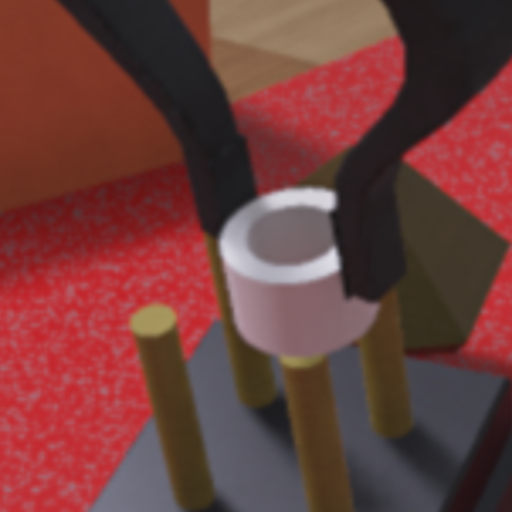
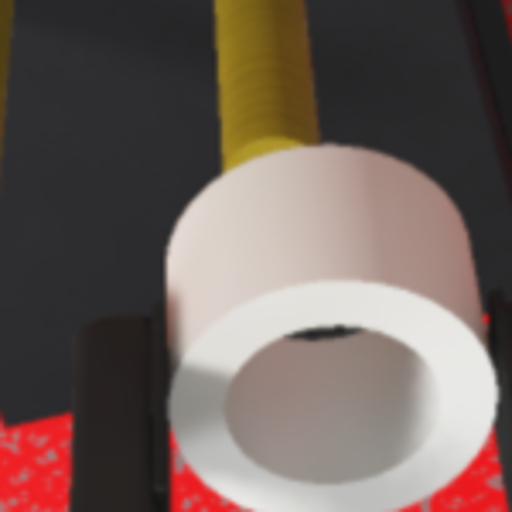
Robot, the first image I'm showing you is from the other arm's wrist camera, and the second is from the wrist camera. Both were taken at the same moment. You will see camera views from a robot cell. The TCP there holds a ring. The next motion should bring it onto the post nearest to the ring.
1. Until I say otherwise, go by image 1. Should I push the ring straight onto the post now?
Yes. It's lined up and straight, so slide it straight on.
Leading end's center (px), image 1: x=306, y=309
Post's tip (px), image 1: x=302, y=351
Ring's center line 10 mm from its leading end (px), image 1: x=297, y=258
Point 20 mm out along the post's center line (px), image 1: x=284, y=251
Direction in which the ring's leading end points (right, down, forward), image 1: [0.18, 0.78, 0.60]
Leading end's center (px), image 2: x=317, y=265
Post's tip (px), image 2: x=273, y=177
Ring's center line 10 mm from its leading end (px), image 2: x=327, y=360
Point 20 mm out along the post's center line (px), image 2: x=287, y=360
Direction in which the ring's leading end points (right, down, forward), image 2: [0.00, -0.60, 0.80]
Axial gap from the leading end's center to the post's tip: 10 mm
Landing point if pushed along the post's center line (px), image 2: x=309, y=179
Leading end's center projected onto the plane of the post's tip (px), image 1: x=315, y=358
